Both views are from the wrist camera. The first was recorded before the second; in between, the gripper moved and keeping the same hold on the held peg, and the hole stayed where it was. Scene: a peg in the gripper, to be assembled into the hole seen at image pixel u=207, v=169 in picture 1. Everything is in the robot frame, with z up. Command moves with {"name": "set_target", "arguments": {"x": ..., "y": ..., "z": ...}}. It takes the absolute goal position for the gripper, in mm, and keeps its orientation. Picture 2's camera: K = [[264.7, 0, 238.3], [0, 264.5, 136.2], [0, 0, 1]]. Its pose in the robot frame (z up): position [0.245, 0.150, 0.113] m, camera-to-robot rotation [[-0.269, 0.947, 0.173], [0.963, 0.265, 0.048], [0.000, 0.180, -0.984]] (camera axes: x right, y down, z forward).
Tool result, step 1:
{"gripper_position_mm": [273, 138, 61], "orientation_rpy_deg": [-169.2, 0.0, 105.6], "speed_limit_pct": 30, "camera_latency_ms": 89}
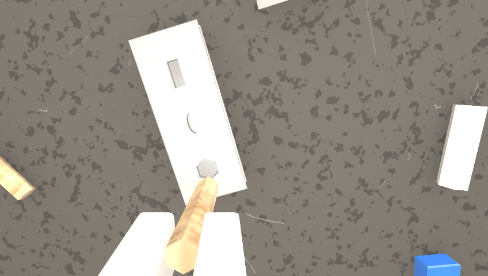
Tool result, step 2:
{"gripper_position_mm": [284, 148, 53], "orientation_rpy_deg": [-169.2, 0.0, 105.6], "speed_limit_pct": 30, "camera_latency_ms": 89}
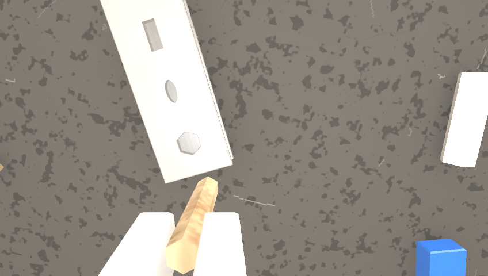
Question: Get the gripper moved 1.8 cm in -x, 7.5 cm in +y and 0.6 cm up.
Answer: {"name": "set_target", "arguments": {"x": 266, "y": 223, "z": 59}}

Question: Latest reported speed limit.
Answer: 30%
